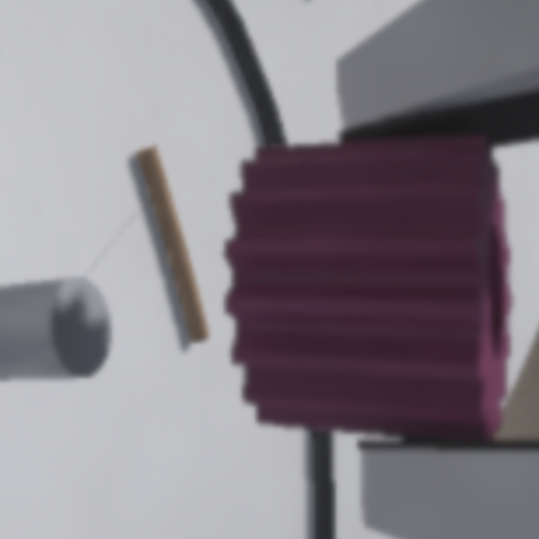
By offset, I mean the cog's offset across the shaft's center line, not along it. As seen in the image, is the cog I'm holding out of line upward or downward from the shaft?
upward
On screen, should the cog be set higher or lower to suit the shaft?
lower
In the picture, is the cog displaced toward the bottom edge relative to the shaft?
No
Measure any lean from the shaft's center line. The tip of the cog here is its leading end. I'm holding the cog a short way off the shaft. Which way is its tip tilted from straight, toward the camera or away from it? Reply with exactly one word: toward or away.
toward
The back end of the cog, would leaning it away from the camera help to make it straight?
No
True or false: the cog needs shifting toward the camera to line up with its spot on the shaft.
True
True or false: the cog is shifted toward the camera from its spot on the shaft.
False
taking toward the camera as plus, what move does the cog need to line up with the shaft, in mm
+8.0 mm
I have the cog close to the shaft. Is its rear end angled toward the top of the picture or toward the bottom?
Bottom
